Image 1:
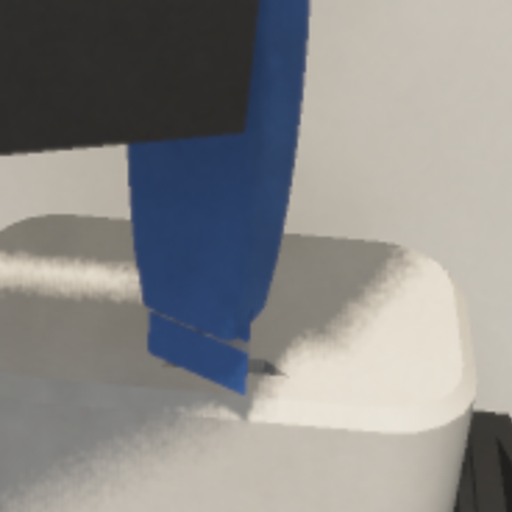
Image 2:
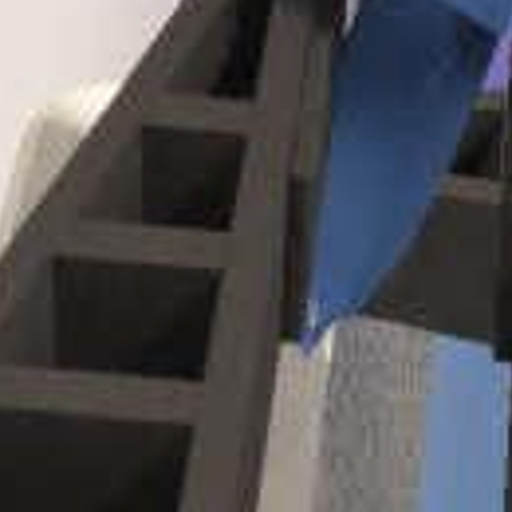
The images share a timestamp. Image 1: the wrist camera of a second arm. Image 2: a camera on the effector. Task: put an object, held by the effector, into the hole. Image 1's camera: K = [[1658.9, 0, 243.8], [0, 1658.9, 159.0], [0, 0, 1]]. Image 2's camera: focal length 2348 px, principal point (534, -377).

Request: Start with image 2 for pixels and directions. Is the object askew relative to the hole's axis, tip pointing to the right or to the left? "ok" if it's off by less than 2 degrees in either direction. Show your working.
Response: Tip at (328, 316)
30 mm back along its center line: (420, 48)
If it were straight, that would be at (380, 32)
The difference has a component of 41.7 px to the right
At about 16.07 px/mm, that's 41.7 / 16.07 = 2.6 mm
Its tail end leans asin(2.6 / 30) = 5° that way, so its tip points to the left
So: left

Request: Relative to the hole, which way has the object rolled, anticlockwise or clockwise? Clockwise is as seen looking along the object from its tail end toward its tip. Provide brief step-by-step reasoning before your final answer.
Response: Across its tip, its midline runs from (321, 311) to (335, 321)
Matched to the hole, that would run from (319, 314) to (337, 317)
So it's rolled about 28° clockwise
So: clockwise

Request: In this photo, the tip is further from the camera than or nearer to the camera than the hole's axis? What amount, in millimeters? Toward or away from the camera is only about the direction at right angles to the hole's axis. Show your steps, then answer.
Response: Image 2: tip at (328, 316), hole at (267, 307)
Image 1: tip at (200, 369), hole at (225, 363)
Let g be the gap along the axis, d the offset away from image 2's camera, and s the offset to the right in image 2
s ≈ 4.3 mm
In image 2 it looks 0.0 mm out along the axis: 0.57 g + 0.82 d - 0.02 s = 0.0
In image 1 it looks -0.6 mm out along the axis: 0.79 g - 0.01 d - 0.61 s = -0.6
Solving: g = 2.5 mm, d = -1.7 mm
So: nearer, 1.7 mm
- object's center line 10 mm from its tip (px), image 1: (205, 262)
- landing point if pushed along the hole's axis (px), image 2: (324, 337)
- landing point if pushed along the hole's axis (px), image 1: (198, 397)

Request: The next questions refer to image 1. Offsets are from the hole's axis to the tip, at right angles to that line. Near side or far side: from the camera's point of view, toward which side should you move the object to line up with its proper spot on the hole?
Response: Far side

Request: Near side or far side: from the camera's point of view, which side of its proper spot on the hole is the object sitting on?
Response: Near side
